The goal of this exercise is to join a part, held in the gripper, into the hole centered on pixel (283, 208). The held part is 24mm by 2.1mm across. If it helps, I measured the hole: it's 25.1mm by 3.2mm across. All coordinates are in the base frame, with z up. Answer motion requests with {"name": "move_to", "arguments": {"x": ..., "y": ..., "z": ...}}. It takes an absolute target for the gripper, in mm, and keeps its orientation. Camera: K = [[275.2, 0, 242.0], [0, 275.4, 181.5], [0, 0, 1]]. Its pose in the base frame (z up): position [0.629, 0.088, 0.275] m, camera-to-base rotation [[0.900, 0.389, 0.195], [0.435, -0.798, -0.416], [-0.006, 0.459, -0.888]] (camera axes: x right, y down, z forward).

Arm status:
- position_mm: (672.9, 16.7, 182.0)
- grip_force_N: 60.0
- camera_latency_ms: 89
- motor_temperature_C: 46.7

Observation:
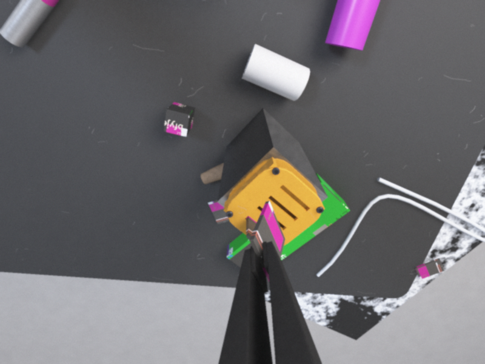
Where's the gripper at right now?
(672.9, 16.7, 182.0)
